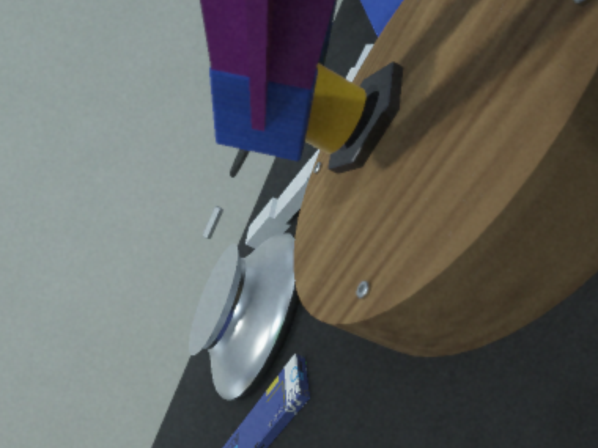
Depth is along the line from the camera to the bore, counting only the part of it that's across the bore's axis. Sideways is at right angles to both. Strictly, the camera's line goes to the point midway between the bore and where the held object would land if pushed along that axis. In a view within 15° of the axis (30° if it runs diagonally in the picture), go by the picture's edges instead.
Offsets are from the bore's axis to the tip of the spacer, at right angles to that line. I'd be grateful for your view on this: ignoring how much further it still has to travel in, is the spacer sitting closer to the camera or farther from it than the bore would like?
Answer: closer

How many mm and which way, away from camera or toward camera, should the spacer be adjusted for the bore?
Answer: 21.8 mm away from the camera.

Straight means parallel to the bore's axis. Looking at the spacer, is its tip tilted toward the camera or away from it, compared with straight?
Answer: away

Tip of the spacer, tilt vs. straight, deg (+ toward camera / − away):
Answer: -3°

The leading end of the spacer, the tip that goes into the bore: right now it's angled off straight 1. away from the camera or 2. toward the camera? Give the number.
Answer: 1

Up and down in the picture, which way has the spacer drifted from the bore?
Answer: Down

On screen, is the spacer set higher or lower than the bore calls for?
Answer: lower
